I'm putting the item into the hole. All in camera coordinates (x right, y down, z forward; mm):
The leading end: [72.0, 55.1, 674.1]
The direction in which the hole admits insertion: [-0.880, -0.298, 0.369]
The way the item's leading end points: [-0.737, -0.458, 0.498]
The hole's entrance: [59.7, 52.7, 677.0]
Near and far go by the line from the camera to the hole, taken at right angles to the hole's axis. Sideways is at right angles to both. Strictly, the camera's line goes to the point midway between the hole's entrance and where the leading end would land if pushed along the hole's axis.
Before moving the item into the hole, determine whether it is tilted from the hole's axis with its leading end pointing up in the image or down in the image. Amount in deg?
up, 12 deg

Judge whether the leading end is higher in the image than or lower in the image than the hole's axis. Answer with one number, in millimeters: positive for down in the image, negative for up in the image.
-1.7

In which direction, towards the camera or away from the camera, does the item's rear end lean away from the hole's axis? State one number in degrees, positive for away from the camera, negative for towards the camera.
-8

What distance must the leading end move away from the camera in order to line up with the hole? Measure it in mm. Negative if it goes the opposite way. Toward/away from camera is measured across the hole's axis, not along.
-1.9
